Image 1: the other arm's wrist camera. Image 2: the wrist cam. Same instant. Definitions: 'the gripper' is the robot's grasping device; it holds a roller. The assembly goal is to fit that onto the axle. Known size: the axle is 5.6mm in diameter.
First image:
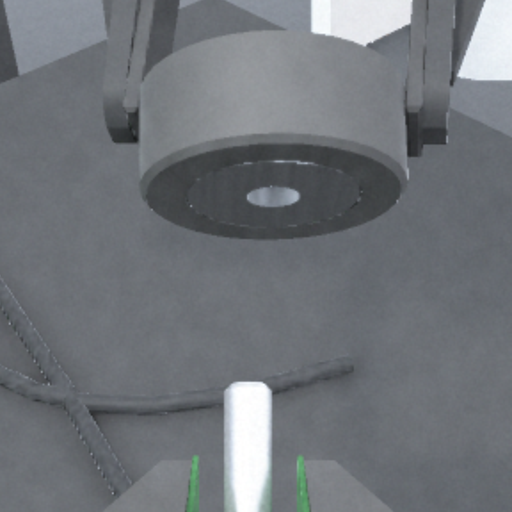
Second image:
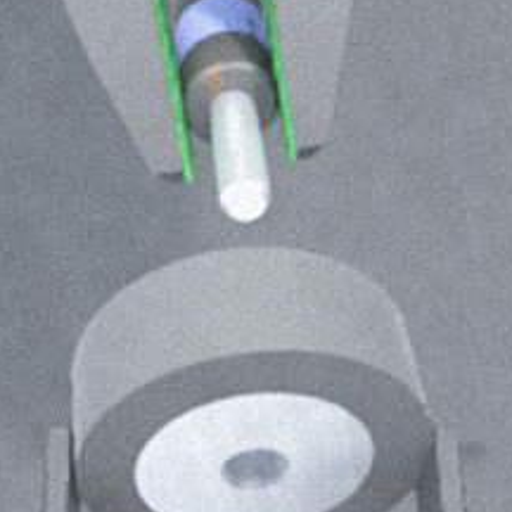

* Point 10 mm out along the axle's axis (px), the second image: (256, 267)
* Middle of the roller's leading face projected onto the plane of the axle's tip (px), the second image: (219, 210)
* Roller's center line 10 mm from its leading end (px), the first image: (271, 118)
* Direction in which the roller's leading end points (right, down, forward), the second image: [-0.09, -0.79, 0.61]
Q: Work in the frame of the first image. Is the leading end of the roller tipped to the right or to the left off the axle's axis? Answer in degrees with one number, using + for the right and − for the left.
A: +1
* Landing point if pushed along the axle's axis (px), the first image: (273, 384)
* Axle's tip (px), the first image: (248, 384)
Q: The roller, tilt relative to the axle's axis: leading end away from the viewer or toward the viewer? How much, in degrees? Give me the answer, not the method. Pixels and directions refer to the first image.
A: Toward, 1°
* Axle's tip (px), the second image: (246, 205)
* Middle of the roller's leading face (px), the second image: (239, 364)
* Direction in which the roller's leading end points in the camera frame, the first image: [0.01, 0.99, -0.16]
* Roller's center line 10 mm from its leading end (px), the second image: (251, 446)
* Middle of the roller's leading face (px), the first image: (273, 197)
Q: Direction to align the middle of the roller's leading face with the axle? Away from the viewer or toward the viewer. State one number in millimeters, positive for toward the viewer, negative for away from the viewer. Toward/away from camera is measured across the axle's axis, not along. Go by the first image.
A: +0.1
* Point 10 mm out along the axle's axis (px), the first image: (248, 301)
